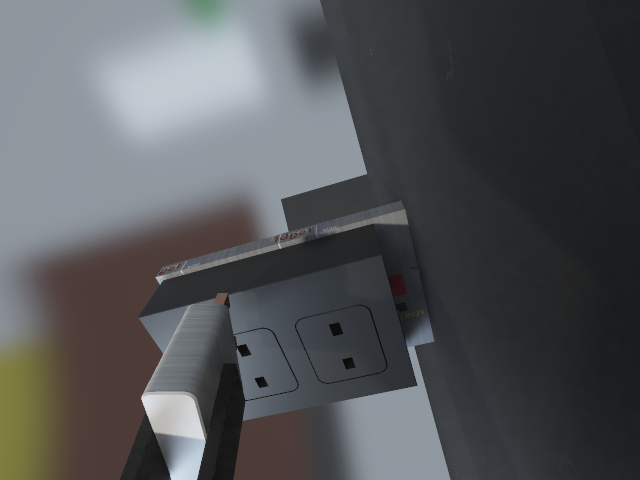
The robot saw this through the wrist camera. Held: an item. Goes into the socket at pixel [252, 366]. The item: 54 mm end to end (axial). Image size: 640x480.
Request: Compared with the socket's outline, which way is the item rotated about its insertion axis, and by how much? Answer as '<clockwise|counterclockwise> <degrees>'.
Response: clockwise 16
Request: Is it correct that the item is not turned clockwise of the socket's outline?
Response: No
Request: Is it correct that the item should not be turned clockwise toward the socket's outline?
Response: Yes
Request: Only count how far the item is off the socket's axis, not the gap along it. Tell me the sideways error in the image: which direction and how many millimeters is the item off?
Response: Left, 16 mm
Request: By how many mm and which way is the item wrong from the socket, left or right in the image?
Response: 16 mm left
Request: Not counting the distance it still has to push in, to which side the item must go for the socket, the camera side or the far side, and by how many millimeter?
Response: To the far side, 33 mm.
